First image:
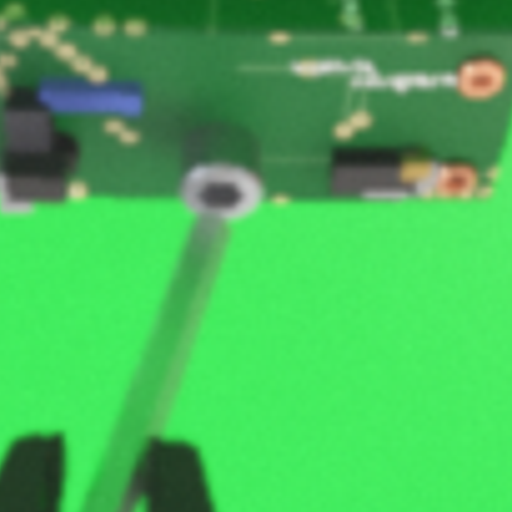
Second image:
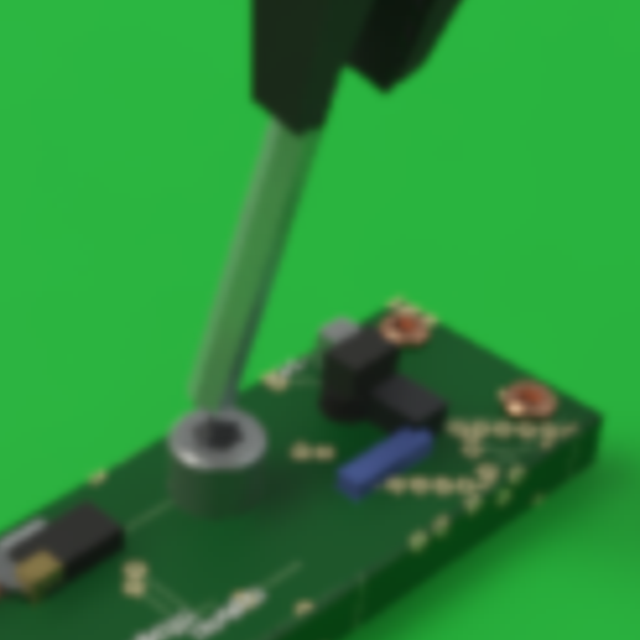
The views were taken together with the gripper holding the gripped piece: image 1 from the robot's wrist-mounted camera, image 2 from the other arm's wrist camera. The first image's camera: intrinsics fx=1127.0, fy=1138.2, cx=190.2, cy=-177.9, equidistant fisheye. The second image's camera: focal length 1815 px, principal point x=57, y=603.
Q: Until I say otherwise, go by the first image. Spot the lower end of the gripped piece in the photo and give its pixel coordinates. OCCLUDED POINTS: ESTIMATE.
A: x=212, y=223

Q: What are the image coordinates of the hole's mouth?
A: x=220, y=195

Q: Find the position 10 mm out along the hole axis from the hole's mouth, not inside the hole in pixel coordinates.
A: x=220, y=271

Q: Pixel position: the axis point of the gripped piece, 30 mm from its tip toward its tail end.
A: x=129, y=454

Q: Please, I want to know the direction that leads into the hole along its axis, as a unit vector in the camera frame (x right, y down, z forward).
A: [0.02, -0.52, 0.85]

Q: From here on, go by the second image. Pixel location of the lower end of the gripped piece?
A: x=208, y=401

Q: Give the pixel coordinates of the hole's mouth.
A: x=217, y=434

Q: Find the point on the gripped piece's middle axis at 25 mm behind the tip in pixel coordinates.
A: x=287, y=156

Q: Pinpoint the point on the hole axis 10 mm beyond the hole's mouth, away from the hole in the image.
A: x=222, y=346

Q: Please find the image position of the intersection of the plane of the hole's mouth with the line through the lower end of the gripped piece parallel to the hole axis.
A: x=207, y=419

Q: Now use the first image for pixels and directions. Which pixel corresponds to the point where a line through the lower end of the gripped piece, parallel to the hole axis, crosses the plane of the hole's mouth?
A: x=212, y=208

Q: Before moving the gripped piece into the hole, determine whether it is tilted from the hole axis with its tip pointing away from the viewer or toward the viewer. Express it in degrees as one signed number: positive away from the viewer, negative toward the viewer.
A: 5

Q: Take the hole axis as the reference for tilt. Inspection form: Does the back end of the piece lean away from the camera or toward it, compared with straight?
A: The back end leans 5° toward the camera.

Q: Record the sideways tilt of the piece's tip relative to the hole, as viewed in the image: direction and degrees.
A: Right, 14°

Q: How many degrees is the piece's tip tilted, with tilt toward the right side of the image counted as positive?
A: 14°

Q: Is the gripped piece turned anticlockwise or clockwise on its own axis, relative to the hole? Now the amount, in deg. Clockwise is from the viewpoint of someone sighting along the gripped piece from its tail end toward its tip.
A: Unclear from this view: somewhere between 10 deg clockwise and 19 deg anticlockwise. I'd look again from closer, or from another side.

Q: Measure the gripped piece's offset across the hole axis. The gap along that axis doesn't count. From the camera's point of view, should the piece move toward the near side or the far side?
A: Toward the near side.
